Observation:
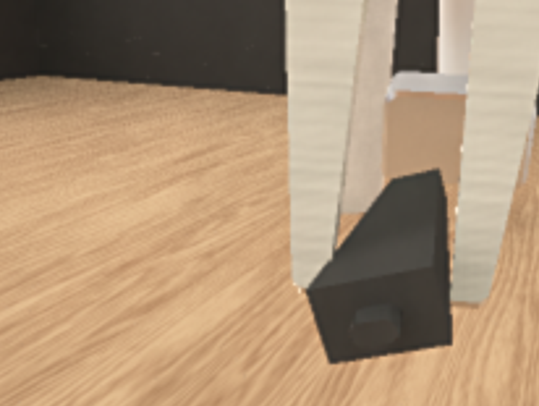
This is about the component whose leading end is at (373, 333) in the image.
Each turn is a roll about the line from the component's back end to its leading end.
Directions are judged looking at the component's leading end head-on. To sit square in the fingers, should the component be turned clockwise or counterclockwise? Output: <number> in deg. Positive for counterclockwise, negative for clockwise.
-18
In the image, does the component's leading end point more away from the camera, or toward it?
Toward
